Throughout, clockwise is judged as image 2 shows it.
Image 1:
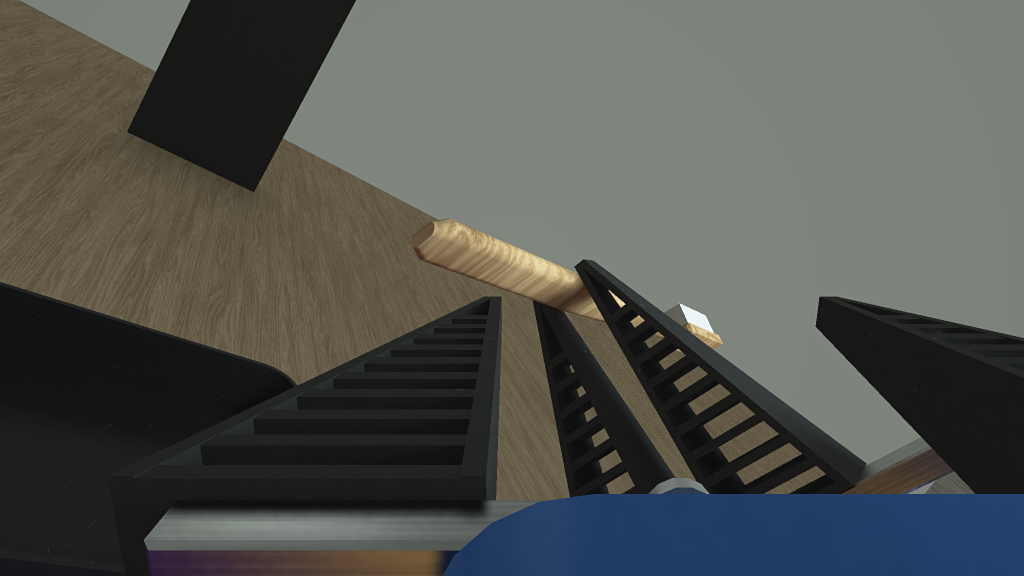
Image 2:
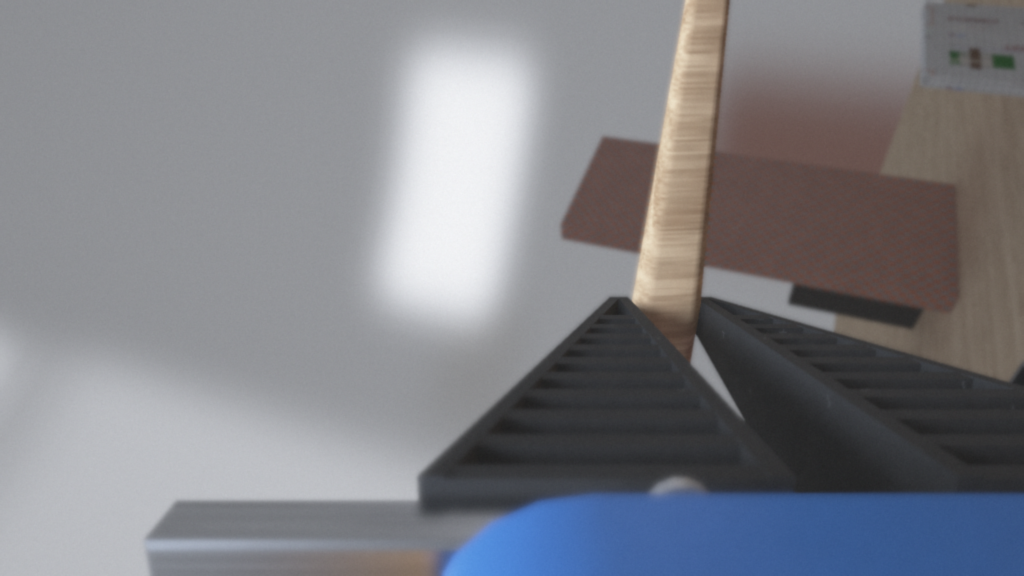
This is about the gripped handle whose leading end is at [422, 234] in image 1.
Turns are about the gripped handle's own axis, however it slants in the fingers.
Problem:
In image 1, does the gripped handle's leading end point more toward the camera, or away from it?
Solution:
toward
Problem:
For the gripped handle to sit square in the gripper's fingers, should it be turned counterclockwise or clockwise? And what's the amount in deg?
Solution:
clockwise, 4.9°
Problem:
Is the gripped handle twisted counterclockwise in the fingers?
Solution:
yes
